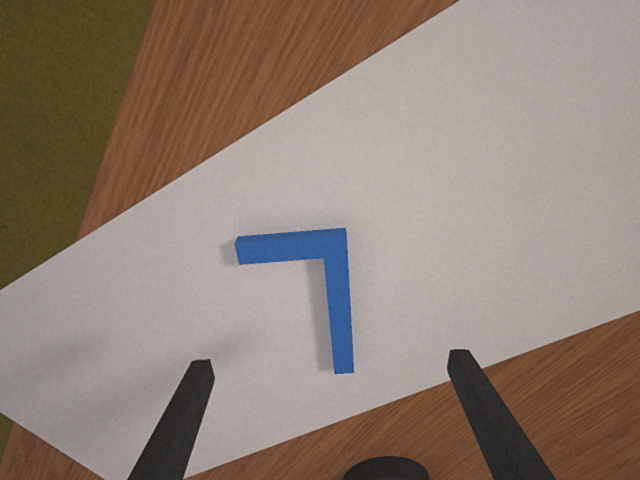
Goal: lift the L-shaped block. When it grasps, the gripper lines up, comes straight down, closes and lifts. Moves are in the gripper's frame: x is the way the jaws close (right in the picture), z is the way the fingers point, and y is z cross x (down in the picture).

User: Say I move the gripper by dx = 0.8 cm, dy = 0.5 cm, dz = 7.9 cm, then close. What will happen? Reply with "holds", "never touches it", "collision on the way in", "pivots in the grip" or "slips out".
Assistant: holds

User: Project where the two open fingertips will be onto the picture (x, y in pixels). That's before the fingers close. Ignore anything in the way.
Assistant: (262, 277) and (415, 270)
